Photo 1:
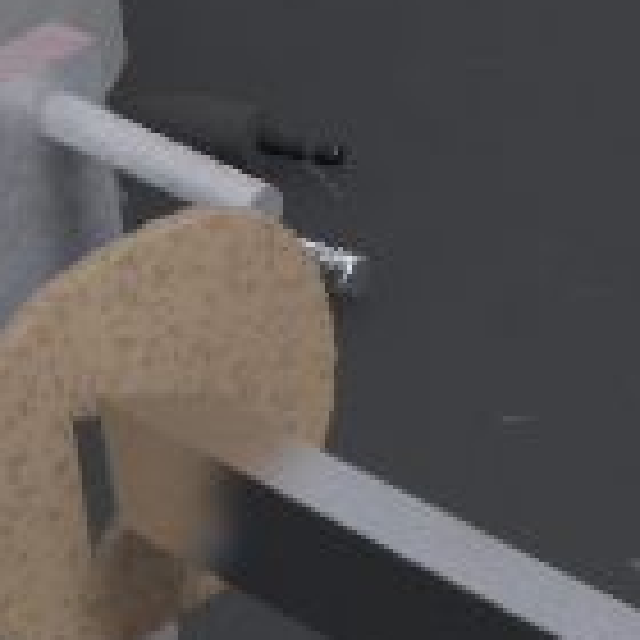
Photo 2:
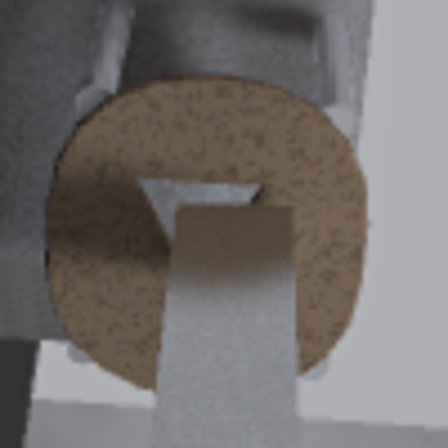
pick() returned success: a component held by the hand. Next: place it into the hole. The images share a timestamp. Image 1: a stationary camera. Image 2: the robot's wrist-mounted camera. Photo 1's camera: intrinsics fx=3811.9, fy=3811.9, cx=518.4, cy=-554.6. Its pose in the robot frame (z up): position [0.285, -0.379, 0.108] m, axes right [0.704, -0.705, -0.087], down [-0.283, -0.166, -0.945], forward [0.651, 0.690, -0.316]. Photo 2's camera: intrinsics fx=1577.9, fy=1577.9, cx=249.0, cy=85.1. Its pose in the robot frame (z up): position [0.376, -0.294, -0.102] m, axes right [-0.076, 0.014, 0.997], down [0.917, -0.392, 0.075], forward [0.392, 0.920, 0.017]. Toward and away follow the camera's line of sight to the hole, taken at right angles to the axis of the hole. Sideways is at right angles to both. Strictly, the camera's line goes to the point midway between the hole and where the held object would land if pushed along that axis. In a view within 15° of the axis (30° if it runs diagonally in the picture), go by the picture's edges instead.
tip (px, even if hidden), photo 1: [138, 435]
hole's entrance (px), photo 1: [123, 471]
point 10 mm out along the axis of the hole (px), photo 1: [188, 507]
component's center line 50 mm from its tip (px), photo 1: [498, 625]
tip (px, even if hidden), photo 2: [234, 231]
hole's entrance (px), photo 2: [195, 216]
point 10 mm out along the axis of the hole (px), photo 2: [192, 253]
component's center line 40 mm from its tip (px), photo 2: [227, 411]
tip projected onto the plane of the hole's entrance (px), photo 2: [234, 220]
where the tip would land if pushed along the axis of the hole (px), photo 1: [118, 425]

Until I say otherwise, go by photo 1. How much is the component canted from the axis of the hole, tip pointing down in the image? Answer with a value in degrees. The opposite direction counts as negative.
+0.6

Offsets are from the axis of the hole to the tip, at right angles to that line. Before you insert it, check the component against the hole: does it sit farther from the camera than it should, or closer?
Closer

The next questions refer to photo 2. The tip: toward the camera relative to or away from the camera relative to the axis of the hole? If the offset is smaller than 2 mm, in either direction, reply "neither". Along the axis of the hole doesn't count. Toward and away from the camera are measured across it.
neither

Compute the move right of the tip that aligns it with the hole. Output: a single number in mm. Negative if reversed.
-5.2

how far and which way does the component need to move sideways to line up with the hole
5.2 mm left
